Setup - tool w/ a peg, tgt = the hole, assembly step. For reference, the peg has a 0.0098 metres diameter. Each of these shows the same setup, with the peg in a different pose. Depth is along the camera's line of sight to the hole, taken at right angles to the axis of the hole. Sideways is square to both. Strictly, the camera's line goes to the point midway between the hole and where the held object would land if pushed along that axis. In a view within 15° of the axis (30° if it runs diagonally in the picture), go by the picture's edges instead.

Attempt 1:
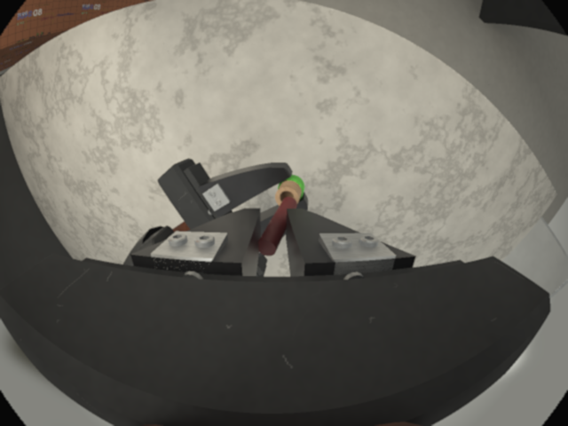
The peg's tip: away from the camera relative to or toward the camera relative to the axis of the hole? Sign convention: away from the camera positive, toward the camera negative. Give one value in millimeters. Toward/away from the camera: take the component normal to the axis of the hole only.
-2.8
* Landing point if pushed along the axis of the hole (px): (292, 196)
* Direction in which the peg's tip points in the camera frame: [0.26, -0.49, 0.83]

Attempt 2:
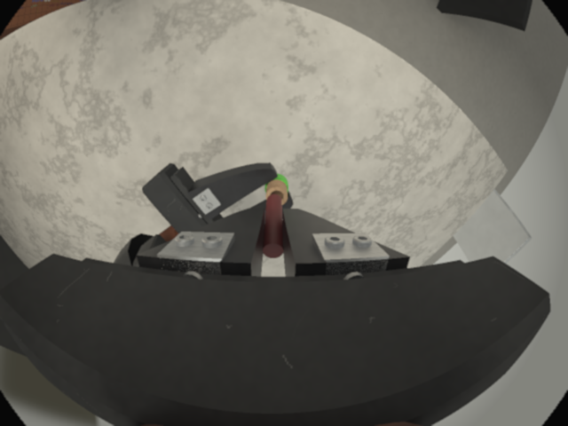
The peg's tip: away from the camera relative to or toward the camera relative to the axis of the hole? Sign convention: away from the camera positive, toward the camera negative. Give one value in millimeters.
-10.2
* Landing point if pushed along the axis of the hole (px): (274, 184)
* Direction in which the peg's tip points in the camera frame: [-0.03, -0.57, 0.82]

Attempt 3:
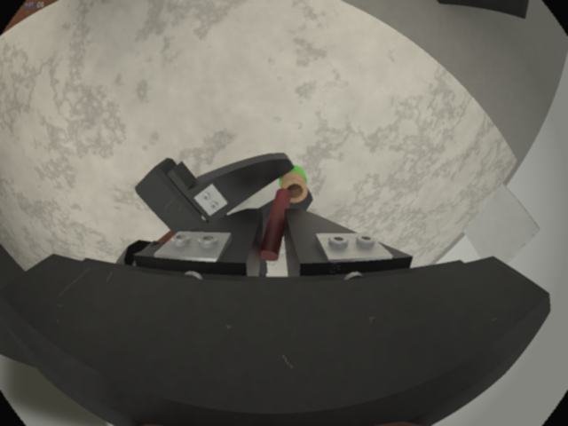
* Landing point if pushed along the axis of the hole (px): (283, 191)
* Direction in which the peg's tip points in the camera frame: [0.16, -0.72, 0.68]

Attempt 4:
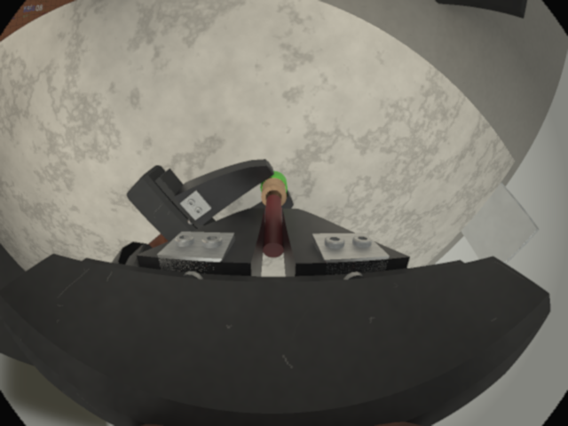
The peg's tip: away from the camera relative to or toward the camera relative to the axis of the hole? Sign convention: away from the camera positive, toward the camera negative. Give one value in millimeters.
0.0
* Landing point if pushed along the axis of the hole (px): (273, 197)
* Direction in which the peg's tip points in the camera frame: [-0.04, -0.55, 0.84]

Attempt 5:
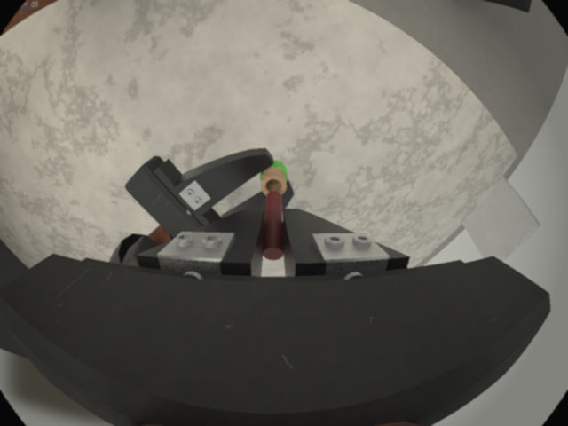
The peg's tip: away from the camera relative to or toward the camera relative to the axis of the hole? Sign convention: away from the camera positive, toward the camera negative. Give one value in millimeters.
3.6
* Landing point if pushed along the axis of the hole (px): (274, 191)
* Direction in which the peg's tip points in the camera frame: [-0.02, -0.65, 0.76]

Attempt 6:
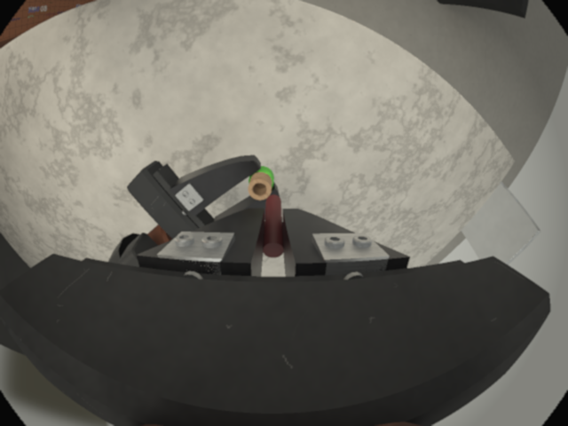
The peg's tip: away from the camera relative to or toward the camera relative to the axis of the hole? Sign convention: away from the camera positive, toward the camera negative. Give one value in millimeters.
-1.8
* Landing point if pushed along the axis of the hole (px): (274, 189)
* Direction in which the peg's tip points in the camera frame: [-0.04, -0.55, 0.84]

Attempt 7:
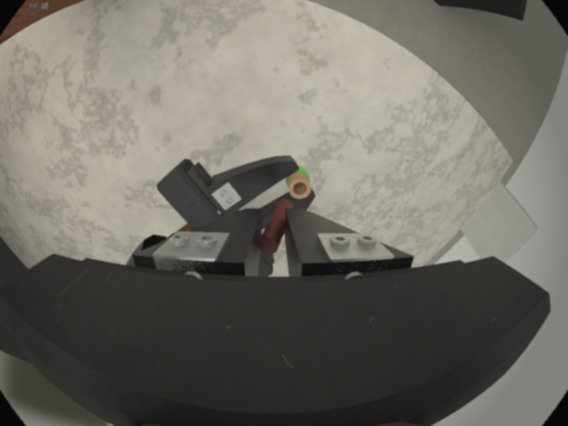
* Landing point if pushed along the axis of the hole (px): (284, 190)
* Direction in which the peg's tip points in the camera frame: [0.18, -0.43, 0.88]
